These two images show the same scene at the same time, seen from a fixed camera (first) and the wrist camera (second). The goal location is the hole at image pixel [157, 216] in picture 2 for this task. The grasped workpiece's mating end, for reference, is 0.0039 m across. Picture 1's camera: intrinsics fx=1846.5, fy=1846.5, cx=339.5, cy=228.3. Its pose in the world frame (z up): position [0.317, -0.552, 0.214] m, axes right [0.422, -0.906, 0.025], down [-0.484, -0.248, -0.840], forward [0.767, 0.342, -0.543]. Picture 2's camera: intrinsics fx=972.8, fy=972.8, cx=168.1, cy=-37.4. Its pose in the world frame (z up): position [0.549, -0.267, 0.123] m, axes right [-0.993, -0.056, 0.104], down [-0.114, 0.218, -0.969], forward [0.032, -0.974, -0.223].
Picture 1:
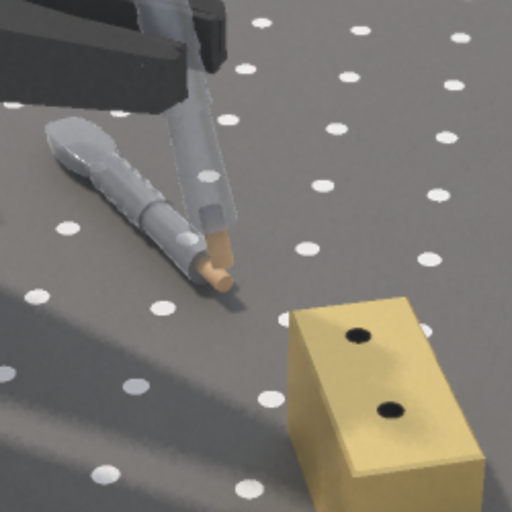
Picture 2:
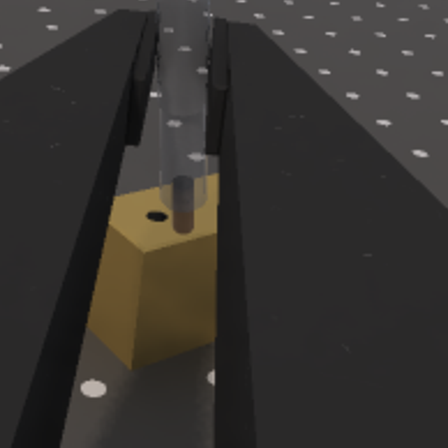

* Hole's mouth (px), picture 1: [358, 335]
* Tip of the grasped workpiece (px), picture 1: [223, 265]
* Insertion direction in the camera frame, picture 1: [-0.02, 0.84, 0.54]
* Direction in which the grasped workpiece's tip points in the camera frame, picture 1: [0.19, 0.92, 0.35]
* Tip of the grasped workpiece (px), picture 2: [183, 227]
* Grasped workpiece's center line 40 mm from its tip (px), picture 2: [182, 42]
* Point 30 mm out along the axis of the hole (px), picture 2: [172, 79]
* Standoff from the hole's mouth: 10.6 mm
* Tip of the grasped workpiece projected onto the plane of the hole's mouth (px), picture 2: [177, 279]
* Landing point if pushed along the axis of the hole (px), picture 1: [223, 315]
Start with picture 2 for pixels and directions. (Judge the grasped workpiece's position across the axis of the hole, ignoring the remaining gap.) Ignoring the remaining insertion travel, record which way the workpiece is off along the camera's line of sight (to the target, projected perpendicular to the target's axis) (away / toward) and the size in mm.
Toward, 23.2 mm
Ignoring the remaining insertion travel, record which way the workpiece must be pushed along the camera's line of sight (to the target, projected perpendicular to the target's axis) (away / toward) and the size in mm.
Away, 23.2 mm
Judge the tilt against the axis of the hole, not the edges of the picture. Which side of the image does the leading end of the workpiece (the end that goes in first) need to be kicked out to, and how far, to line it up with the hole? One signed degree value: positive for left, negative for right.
5°
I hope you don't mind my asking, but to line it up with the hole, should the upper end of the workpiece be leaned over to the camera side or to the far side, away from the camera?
Far side
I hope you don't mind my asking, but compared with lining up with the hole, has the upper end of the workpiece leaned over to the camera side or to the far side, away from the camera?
Camera side
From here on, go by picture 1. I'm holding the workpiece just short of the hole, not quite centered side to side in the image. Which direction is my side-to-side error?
Leftward.
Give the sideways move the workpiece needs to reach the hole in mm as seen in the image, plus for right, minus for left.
+23.2 mm
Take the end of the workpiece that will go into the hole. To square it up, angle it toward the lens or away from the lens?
Away from the lens
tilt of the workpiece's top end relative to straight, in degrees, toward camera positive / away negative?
-12°
